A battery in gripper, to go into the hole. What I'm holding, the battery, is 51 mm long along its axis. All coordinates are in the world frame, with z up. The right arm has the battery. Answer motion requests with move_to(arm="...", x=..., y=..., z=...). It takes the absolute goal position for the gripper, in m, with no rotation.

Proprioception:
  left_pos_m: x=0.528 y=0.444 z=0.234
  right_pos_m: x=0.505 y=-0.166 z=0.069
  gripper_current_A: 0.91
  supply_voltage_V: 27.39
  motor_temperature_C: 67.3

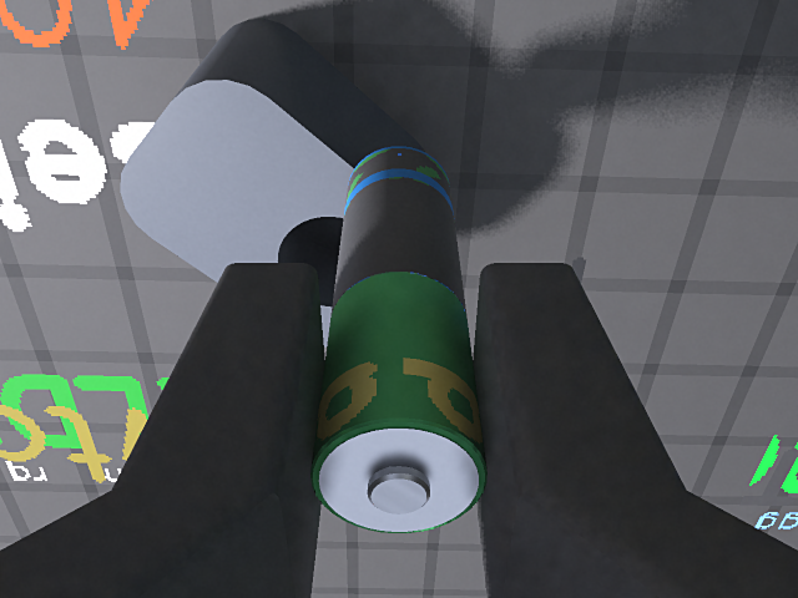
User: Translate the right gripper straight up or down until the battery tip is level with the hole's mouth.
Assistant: move_to(arm="right", x=0.505, y=-0.166, z=0.067)
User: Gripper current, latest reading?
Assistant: 0.91 A
